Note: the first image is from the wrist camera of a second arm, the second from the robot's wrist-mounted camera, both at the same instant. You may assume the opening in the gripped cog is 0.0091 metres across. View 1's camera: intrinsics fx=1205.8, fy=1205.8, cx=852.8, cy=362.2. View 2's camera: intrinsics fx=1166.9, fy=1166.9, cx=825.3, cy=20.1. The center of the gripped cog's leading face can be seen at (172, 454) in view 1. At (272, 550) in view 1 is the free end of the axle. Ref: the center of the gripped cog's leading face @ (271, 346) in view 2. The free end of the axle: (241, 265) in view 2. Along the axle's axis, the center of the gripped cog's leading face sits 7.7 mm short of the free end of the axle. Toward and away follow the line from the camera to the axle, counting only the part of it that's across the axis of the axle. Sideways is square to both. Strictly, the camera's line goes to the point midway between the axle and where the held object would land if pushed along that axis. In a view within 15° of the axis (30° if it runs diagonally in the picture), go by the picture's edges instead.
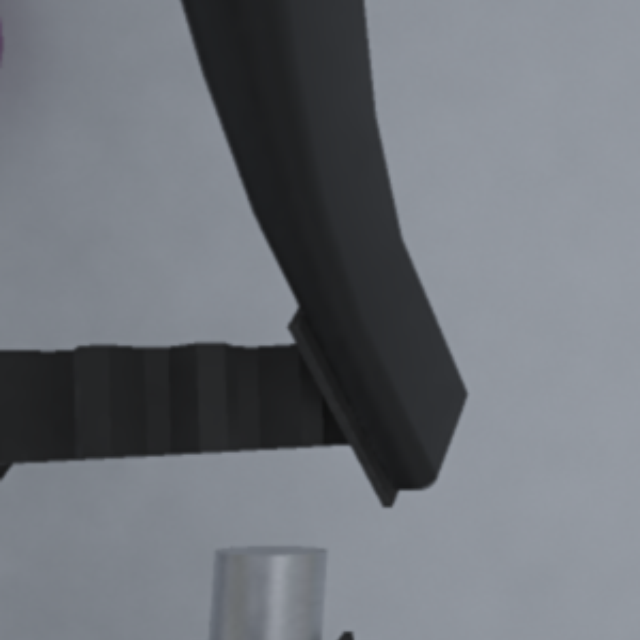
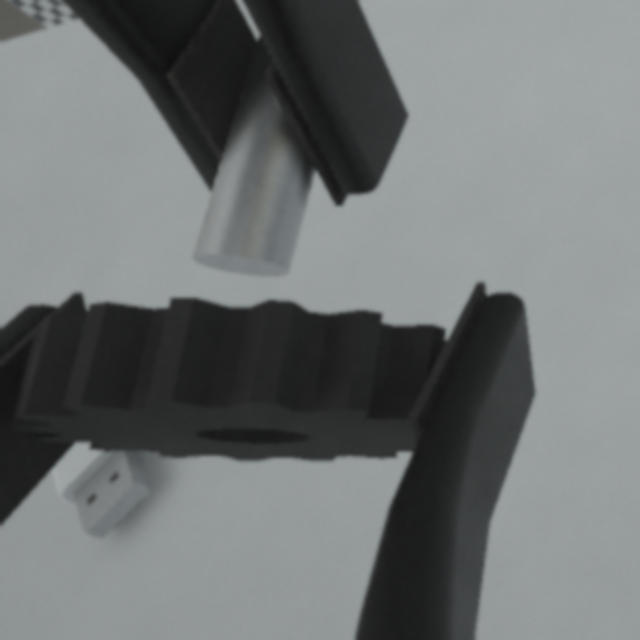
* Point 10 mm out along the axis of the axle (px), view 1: (280, 429)
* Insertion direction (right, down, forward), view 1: [-0.03, 1.00, -0.07]
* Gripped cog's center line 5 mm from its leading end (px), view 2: (260, 405)
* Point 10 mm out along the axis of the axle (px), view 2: (210, 375)
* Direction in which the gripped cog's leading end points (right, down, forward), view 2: [-0.03, -0.89, 0.46]
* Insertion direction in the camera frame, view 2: [0.06, -0.90, 0.43]
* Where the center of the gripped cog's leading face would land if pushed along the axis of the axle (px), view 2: (294, 260)
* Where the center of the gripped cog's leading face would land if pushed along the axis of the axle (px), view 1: (165, 551)

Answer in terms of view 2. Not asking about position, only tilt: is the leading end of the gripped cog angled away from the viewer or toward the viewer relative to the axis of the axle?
Away

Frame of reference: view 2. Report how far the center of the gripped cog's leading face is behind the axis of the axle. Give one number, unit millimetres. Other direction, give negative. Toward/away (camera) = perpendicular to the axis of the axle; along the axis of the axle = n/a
-6.5

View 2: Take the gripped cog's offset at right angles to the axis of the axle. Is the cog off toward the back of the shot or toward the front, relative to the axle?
Toward the front

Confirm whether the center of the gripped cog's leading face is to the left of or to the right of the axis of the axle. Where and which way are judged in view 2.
Right

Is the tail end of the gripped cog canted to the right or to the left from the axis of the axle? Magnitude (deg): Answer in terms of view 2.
Right, 3.8°

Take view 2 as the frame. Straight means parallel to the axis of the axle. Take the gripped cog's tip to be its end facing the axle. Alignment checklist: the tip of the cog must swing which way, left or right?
right
